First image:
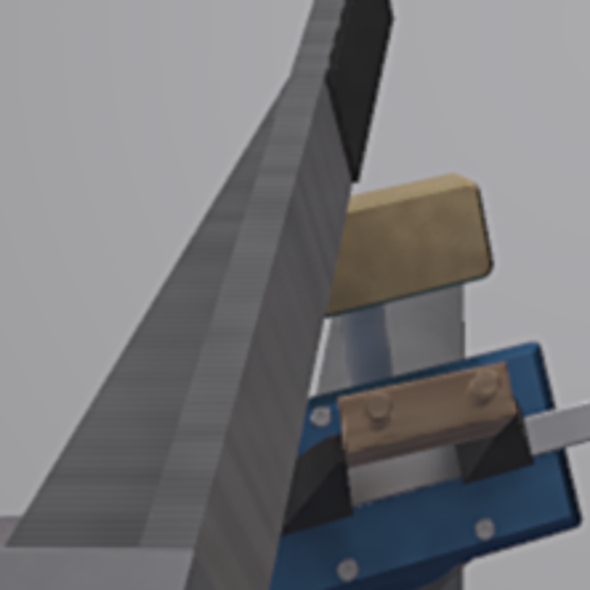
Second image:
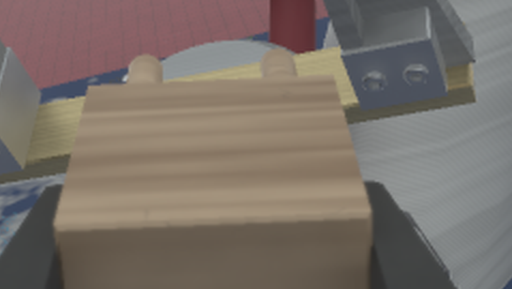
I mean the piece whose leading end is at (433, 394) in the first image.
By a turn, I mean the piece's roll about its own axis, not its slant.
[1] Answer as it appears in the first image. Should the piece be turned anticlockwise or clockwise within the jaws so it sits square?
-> anticlockwise
